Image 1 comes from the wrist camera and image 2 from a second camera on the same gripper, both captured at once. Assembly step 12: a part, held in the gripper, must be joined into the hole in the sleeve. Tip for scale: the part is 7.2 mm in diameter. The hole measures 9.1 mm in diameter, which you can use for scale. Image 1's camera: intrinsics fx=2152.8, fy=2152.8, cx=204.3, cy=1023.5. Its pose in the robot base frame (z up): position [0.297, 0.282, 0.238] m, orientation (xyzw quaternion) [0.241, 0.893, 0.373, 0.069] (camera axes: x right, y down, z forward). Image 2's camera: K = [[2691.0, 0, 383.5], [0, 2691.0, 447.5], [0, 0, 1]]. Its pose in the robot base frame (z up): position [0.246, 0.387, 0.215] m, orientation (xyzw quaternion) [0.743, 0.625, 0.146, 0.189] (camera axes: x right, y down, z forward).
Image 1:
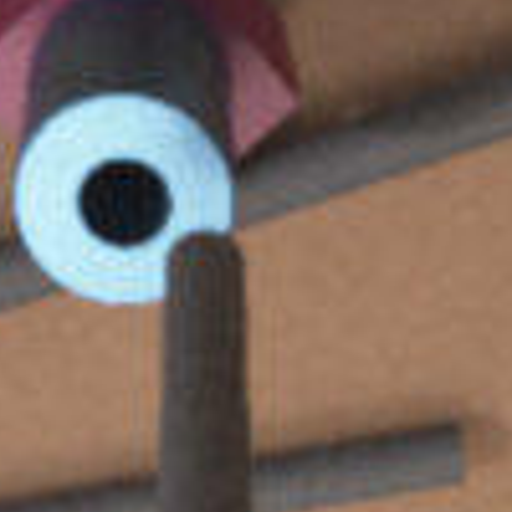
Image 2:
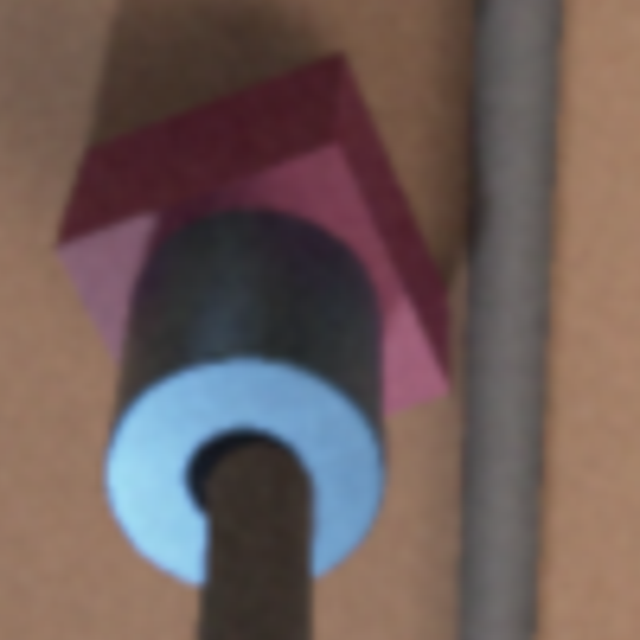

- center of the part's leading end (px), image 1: [204, 266]
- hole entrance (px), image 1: [124, 203]
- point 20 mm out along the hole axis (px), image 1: [118, 314]
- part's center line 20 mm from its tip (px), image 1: [204, 388]
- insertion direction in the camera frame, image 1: [0.00, -0.73, 0.68]
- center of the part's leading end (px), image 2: [262, 491]
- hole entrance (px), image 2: [245, 479]
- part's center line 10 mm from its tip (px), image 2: [257, 575]
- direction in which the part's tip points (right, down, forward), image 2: [-0.01, -0.53, 0.85]
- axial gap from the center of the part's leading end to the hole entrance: 12.9 mm
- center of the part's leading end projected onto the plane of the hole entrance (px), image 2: [267, 393]
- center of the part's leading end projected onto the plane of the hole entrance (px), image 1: [204, 197]
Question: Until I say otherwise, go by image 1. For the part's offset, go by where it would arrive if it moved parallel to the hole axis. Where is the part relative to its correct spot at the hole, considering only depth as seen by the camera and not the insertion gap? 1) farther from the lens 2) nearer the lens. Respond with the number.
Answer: 2
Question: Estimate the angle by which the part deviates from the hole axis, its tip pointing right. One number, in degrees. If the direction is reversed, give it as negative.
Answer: 0
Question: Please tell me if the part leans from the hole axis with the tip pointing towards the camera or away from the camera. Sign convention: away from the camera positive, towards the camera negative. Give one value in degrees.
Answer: 0
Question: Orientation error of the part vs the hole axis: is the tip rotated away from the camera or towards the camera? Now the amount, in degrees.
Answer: 0°
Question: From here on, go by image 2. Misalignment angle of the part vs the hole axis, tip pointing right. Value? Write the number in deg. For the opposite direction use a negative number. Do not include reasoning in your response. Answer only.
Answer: 0
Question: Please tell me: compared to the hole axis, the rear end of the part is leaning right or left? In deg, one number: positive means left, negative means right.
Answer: 0
